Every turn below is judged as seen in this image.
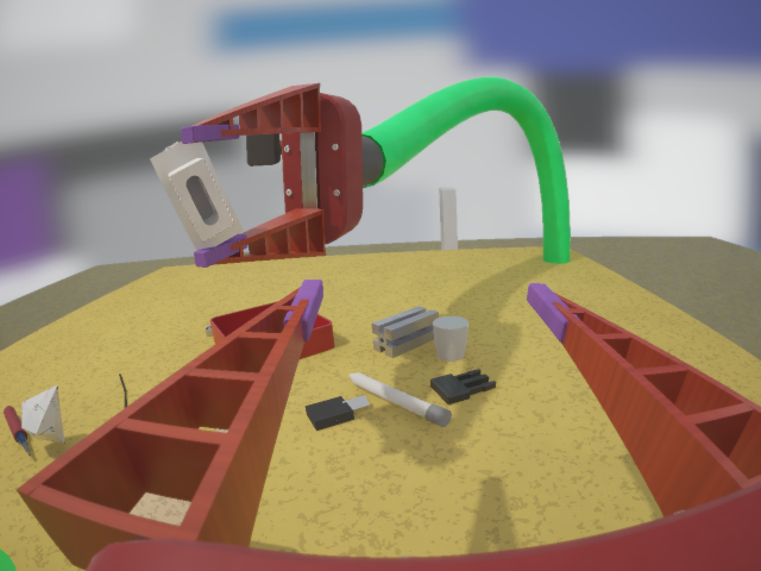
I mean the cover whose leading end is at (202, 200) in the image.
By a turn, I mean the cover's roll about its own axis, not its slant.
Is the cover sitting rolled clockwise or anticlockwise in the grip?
Anticlockwise
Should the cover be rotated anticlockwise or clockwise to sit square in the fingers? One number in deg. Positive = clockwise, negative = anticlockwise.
20
